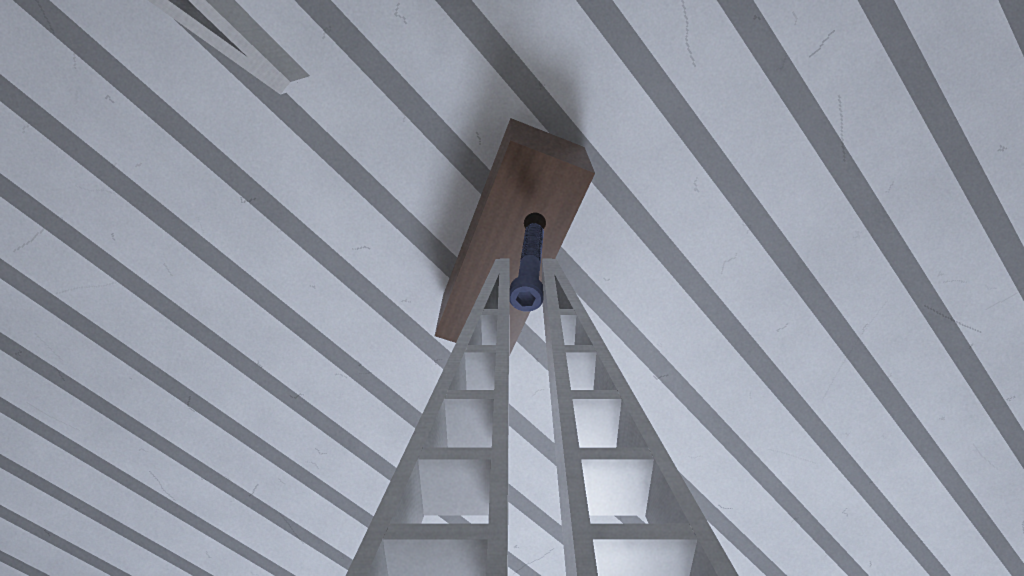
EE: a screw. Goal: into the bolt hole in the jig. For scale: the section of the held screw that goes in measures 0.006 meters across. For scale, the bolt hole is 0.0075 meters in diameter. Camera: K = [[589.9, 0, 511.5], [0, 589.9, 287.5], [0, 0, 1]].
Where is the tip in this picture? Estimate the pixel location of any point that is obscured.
(534, 231)
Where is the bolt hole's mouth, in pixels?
(534, 223)
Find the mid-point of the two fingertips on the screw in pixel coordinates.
(525, 275)
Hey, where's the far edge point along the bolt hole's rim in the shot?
(535, 233)
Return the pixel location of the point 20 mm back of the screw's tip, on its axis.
(530, 266)
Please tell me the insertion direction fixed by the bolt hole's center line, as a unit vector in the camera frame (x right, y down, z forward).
[0.00, -0.48, 0.88]
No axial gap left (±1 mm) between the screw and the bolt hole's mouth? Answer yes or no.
No
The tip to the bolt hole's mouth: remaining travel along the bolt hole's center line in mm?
11.9 mm
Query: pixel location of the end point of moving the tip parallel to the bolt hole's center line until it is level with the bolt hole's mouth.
(533, 217)
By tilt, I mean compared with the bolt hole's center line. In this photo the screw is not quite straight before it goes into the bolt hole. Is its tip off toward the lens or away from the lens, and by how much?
Toward the lens, 6°
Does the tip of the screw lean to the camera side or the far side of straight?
It leans to the camera side, by 6°.
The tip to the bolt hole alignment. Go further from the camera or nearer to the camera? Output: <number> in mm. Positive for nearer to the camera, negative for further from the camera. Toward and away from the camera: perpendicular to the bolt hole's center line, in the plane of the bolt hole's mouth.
-2.1
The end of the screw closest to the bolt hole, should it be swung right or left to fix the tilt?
It should be swung left.
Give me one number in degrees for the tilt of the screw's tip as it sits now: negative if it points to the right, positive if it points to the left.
-6°
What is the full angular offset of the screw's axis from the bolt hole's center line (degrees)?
9
